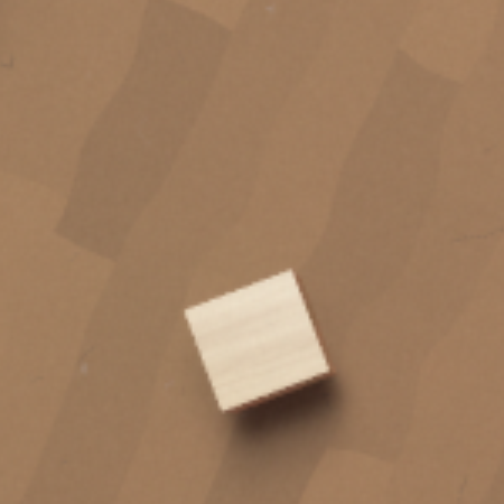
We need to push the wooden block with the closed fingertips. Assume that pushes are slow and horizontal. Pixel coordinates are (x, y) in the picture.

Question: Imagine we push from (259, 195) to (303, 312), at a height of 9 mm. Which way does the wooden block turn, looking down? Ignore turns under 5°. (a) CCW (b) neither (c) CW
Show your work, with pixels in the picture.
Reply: In the picture, it goes mostly down.
The center of mass is at (262, 343). Projected to the push's height, it's at (266, 344).
The push's line passes right of the center of mass.
Pushing down, right of the center of mass, turns it clockwise.
Answer: c
